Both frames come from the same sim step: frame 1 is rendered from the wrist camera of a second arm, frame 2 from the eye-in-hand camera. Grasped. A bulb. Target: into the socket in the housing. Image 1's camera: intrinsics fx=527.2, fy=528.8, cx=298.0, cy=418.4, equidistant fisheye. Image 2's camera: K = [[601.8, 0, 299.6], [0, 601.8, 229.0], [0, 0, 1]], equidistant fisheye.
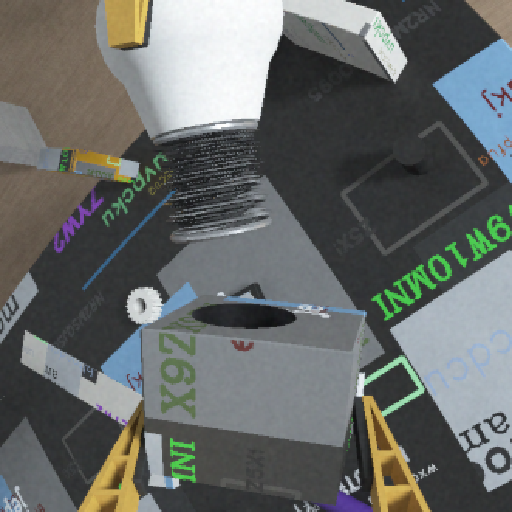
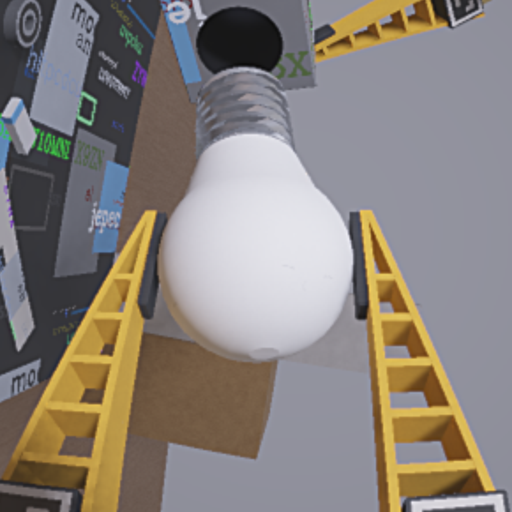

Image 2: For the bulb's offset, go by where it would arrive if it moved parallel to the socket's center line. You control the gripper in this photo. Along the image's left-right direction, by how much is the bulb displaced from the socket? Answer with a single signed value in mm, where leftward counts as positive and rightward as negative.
-2.8 mm
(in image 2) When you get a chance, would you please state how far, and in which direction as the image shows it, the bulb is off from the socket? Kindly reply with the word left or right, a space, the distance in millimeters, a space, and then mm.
right 2.8 mm
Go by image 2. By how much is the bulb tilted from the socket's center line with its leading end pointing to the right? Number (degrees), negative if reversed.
-8.3
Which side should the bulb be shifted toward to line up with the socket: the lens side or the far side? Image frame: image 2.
the lens side
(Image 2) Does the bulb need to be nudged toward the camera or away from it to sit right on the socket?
Toward it
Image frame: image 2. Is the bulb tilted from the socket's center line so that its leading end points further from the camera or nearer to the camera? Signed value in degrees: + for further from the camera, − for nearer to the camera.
-8.1
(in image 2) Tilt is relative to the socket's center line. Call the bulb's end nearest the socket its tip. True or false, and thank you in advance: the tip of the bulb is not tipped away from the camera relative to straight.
True
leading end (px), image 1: (221, 232)
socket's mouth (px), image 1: (244, 314)
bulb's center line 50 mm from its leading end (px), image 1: (191, 35)
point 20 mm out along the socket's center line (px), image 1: (247, 235)
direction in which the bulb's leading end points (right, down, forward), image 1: [0.12, 0.88, 0.47]
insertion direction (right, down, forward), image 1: [-0.07, 0.91, 0.42]
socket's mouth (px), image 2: (239, 45)
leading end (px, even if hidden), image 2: (241, 99)
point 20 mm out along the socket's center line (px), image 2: (233, 80)
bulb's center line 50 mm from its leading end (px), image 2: (254, 250)
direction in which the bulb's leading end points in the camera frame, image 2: [-0.12, -0.82, 0.56]
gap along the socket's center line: 20.3 mm
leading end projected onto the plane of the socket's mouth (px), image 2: (246, 63)
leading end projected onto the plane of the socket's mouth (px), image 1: (218, 312)
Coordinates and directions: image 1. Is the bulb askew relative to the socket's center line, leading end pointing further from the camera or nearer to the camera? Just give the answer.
further
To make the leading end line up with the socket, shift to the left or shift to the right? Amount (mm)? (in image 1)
right, 6.5 mm
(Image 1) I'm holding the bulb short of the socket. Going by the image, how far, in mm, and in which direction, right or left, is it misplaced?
6.5 mm, left
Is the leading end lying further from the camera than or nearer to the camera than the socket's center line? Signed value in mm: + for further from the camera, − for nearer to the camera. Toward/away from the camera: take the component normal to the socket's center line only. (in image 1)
1.2
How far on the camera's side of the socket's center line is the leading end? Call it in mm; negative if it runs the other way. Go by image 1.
-1.2
